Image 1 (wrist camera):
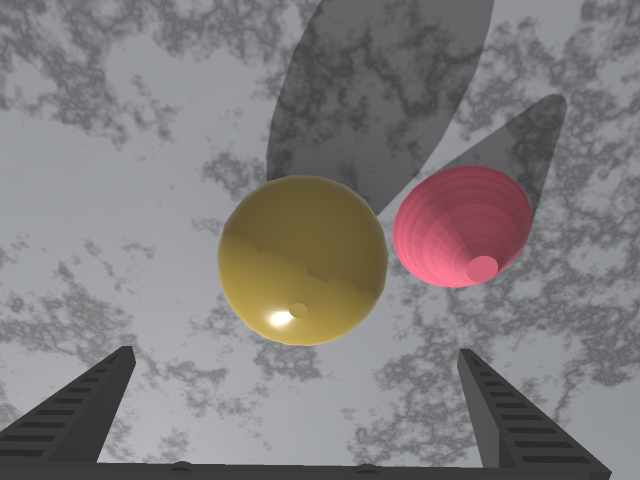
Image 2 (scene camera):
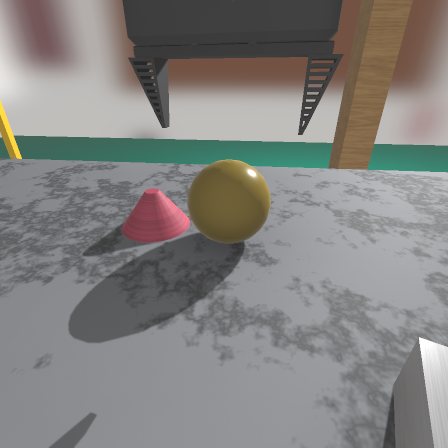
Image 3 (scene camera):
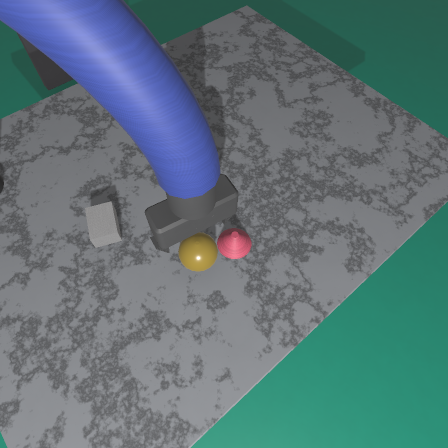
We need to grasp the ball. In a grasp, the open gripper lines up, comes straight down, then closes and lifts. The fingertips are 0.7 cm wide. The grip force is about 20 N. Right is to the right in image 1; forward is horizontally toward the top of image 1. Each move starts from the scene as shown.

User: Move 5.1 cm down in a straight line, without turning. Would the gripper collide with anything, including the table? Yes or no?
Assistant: No

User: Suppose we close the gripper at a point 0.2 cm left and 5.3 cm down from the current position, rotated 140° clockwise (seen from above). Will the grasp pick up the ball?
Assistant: Yes

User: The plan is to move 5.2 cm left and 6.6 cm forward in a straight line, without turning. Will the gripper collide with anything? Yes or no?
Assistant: No

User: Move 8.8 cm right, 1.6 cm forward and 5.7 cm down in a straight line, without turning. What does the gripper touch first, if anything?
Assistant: The ball
